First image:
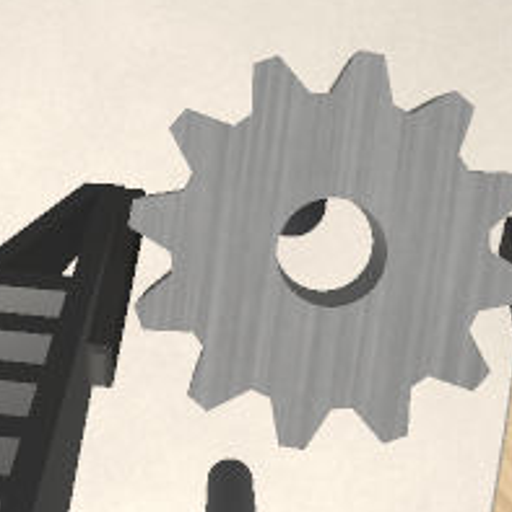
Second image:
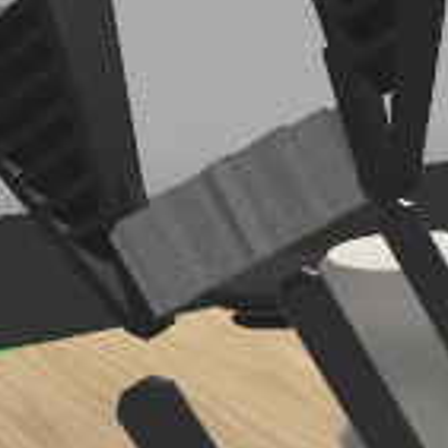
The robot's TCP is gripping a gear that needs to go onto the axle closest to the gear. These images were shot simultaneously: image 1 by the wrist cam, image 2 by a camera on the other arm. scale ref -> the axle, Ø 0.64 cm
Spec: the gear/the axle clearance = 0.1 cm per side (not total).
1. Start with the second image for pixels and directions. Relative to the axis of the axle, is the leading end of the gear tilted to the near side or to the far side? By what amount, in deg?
near side, 2°
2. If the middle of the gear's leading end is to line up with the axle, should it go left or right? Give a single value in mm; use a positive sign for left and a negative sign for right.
-1.2
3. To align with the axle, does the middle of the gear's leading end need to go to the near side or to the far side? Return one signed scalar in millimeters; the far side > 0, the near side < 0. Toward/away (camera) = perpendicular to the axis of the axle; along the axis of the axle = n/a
-4.1
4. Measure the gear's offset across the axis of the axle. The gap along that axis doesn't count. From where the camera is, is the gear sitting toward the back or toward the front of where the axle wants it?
back
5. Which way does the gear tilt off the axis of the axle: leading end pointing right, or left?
left
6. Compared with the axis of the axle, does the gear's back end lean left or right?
right
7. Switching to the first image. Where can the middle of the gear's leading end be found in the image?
x=323, y=242
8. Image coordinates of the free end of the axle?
x=292, y=201
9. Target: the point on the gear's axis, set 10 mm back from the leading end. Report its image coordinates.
x=331, y=251
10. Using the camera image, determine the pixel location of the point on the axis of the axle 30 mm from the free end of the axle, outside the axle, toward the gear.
x=320, y=201
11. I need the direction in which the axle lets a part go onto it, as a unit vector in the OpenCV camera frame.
[-0.02, 0.08, 1.00]
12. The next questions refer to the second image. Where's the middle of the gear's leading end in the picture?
x=268, y=255
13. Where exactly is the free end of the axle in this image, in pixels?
x=291, y=274
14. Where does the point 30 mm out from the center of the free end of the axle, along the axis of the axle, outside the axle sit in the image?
x=151, y=39
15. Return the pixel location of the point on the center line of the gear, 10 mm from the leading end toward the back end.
x=226, y=180
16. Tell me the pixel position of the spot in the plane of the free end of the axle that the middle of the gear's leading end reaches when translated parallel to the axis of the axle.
x=282, y=278
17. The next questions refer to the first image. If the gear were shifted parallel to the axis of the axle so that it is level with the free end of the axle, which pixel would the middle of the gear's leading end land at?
x=320, y=240
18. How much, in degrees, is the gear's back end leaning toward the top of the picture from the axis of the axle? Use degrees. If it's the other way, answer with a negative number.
-2
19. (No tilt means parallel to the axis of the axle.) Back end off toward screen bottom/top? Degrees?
Toward screen bottom, 2°
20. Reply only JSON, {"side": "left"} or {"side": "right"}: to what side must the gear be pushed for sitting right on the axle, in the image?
{"side": "left"}
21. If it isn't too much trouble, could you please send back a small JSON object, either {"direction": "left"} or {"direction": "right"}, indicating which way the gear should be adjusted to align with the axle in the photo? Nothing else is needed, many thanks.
{"direction": "left"}
